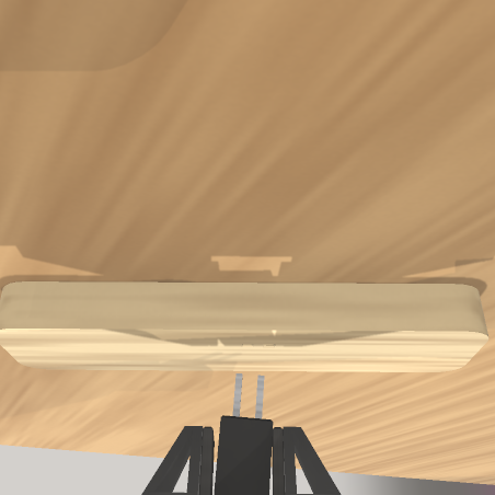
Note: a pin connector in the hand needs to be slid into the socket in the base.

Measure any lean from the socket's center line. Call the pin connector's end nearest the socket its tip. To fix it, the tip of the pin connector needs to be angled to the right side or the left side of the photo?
It needs to be angled to the left side.
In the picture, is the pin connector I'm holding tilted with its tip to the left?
No
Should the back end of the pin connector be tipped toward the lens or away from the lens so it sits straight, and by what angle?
Toward the lens, 7.1°
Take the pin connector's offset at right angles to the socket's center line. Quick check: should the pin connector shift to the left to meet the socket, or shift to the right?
It should shift to the right.
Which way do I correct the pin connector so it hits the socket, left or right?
right
